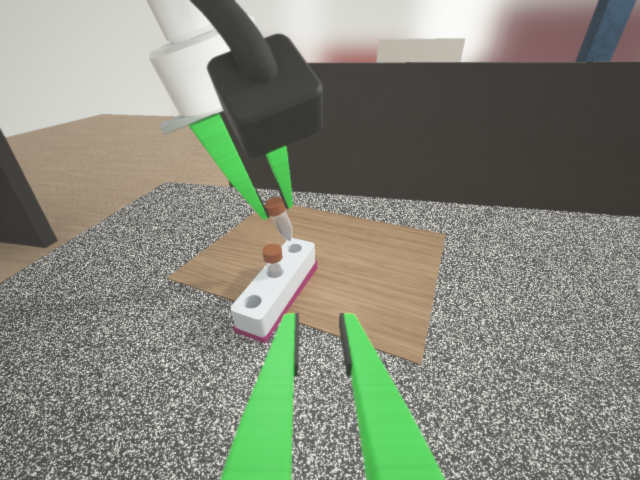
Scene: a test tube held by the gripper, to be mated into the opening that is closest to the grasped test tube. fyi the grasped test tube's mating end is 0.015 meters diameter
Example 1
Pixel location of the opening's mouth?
(294, 247)
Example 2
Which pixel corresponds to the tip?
(289, 240)
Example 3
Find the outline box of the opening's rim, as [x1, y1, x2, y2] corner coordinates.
[286, 243, 301, 252]
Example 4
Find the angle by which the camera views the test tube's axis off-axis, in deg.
53
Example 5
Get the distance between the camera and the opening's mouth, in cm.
33.3 cm
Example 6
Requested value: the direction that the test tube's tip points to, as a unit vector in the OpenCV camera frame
[0.28, 0.72, 0.63]
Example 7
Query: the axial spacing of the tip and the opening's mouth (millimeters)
10
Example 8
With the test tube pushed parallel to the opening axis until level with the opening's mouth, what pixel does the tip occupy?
(290, 248)
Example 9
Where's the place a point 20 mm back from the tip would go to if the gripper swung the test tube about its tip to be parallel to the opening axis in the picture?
(288, 224)
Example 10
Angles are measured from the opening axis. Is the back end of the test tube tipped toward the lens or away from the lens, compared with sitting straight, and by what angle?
Toward the lens, 3°
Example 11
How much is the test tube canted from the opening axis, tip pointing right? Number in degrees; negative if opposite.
14
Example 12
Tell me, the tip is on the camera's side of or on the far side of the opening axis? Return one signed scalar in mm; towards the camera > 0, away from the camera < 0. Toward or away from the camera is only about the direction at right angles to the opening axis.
0
